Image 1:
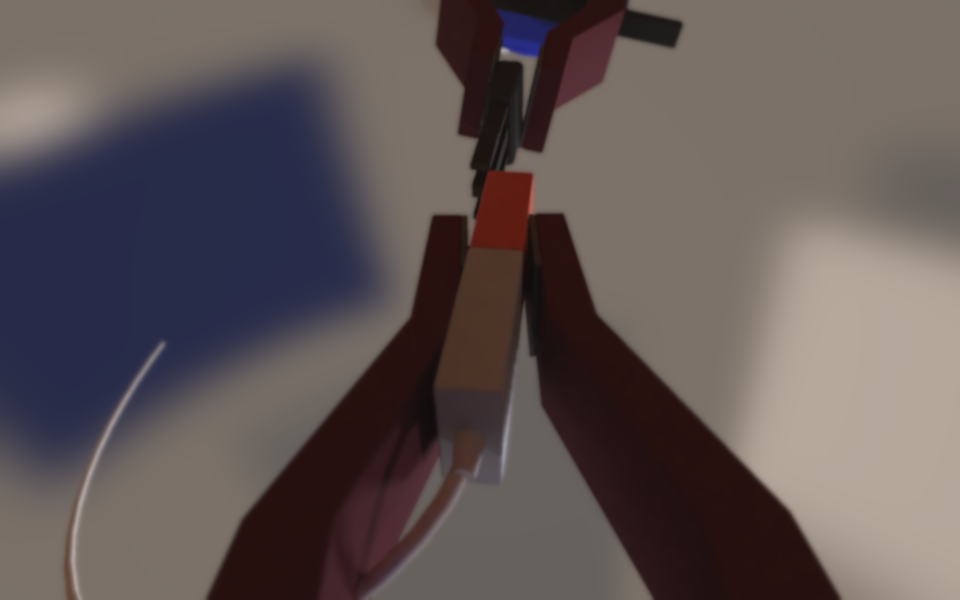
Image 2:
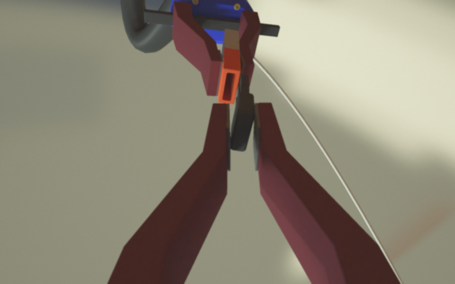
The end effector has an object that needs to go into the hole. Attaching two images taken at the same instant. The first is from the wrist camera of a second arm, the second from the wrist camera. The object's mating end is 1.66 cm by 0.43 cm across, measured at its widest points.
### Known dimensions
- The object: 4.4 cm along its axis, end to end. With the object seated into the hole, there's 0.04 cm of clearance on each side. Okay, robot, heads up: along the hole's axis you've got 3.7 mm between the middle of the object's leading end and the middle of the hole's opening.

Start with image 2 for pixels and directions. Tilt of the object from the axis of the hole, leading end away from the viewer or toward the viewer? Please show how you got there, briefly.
Leading end at [242, 87]
30 mm back along its center line: [242, 115]
If it were straight, that would be at [244, 120]
The difference has a component of 4.9 px toward the viewer
At about 1.78 px/mm, that's 4.9 / 1.78 = 2.8 mm
Its rear end leans asin(2.8 / 30) = 5° that way, so its leading end points away from the viewer
Answer: Away
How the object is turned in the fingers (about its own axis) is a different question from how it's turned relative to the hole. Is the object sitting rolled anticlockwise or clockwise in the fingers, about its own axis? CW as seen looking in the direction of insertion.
Clockwise
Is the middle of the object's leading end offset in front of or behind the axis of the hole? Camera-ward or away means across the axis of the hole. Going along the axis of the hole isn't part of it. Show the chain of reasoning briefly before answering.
Image 2: leading end at [242, 87], hole at [228, 87]
Image 1: leading end at [481, 193], hole at [509, 215]
Let g be the gap along the axis, d the offset away from image 2's camera, and s the offset to the right in image 2
s ≈ 7.2 mm
In image 2 it looks 0.2 mm out along the axis: 0.5 g + 0.87 d - 0.04 s = 0.2
In image 1 it looks 3.7 mm out along the axis: 0.55 g - 0.83 d + 0.06 s = 3.7
Solving: g = 3.6 mm, d = -1.5 mm
Answer: In front
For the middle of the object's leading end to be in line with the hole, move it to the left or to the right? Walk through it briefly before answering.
Leading end at [242, 87], hole at [228, 87]
Gap along the axis ≈ 3.7 mm
Pushed straight in, it lands at [241, 84]
Its miss has a component of 13.1 px to the right
Scale that way ≈ 1.82 px/mm
Offset = 13.1 / 1.82 = 7.2 mm
Answer: Left
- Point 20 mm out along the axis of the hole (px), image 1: [517, 170]
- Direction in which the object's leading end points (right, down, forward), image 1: [-0.18, 0.70, -0.69]
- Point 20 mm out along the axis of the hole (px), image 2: [228, 107]
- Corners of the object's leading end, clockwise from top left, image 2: [240, 74], [248, 75], [243, 100], [235, 99]
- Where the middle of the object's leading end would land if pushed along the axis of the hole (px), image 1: [478, 202]
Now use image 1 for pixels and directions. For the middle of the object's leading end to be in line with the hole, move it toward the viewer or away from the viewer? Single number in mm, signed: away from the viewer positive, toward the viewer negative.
1.7
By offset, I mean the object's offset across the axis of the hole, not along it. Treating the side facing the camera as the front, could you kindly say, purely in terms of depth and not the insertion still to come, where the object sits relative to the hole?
In front of it
